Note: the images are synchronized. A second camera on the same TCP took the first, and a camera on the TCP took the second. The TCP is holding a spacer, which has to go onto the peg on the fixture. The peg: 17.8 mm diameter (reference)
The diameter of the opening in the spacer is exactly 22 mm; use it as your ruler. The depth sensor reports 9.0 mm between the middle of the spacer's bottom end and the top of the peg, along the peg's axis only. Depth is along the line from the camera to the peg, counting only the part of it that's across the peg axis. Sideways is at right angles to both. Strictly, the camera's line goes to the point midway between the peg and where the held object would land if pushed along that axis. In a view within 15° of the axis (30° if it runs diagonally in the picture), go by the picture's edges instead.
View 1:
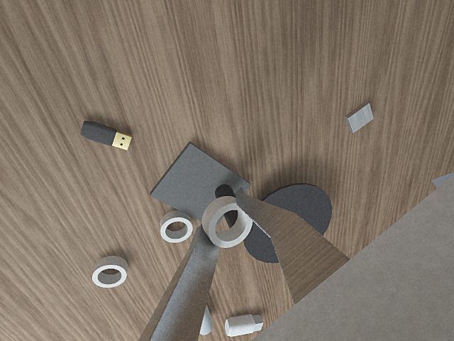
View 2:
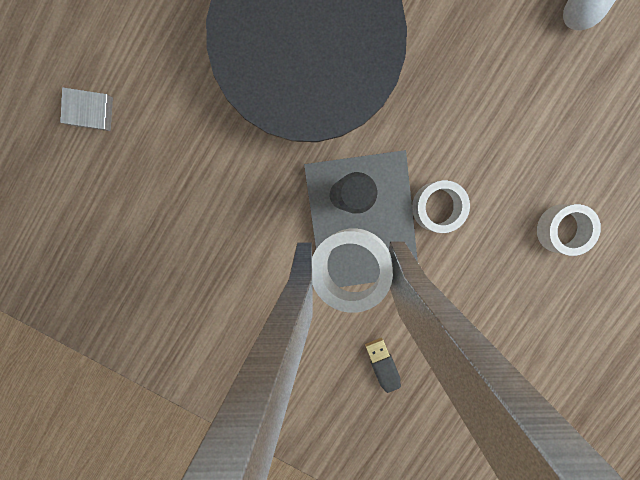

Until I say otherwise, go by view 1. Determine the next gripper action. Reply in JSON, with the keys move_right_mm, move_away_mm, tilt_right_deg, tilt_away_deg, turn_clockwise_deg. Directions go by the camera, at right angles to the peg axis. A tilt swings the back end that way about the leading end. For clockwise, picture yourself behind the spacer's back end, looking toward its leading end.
{"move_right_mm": 8.5, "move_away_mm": 28.7, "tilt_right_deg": -12, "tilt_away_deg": 5, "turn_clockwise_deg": 0}

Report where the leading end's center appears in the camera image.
(223, 217)

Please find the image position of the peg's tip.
(243, 231)

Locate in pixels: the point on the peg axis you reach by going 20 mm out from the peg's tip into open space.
(252, 249)

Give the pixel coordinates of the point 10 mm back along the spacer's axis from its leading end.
(229, 224)

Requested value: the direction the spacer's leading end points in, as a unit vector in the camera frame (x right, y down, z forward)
[-0.42, -0.27, 0.87]

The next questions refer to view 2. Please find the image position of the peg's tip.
(357, 192)

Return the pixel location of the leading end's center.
(353, 266)

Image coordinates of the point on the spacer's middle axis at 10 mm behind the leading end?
(351, 271)

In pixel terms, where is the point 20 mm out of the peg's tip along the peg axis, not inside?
(364, 191)

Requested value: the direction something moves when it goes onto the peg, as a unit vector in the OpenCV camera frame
[-0.02, -0.12, 0.99]

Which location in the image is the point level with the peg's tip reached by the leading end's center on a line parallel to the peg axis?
(351, 262)

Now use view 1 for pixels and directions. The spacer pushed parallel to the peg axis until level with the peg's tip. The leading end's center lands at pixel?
(220, 209)
